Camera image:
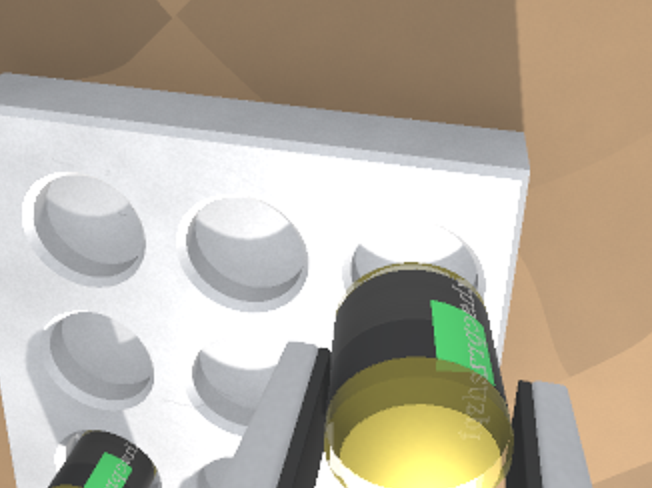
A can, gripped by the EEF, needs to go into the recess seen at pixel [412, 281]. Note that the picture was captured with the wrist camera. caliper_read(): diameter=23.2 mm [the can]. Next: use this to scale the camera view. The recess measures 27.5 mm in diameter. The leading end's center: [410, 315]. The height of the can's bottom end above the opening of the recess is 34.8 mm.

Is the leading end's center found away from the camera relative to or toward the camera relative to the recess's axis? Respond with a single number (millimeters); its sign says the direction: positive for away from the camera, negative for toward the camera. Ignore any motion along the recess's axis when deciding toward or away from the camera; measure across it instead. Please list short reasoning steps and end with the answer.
Leading end at [410, 315], recess at [412, 281]
Gap along the axis ≈ 34.8 mm
Pushed straight in, it lands at [426, 198]
Its miss has a component of 83.5 px toward the camera
Scale that way ≈ 4.09 px/mm
Offset = 83.5 / 4.09 = 20.4 mm
Answer: -20.4
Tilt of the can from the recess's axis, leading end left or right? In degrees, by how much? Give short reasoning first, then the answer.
Leading end at [410, 315]
20 mm back along its center line: [417, 431]
If it were straight, that would be at [396, 425]
The difference has a component of 22.4 px right
At about 8.11 px/mm, that's 22.4 / 8.11 = 2.8 mm
Its tail end leans asin(2.8 / 20) = 8° that way, so its leading end points left
Answer: Left, 8 deg
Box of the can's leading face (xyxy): [348, 264, 473, 363]
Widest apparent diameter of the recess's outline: 130 px
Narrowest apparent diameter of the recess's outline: 106 px
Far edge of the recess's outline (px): [405, 332]
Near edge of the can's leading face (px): [417, 264]
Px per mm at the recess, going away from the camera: 3.9
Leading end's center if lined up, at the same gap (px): [393, 415]
